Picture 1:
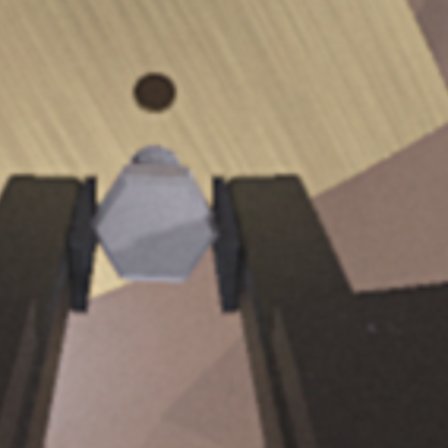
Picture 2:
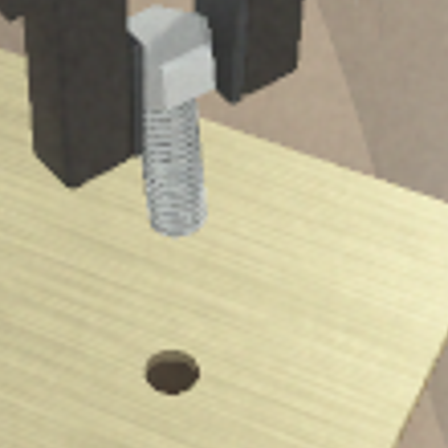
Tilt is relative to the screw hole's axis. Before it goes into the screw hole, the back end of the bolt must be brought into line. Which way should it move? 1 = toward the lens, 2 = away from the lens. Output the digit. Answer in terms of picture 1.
2

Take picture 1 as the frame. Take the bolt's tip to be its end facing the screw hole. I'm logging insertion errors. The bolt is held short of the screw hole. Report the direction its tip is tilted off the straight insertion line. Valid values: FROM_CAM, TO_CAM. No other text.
FROM_CAM

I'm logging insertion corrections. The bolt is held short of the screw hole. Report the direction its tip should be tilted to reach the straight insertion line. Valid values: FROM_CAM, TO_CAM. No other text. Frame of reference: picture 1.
TO_CAM
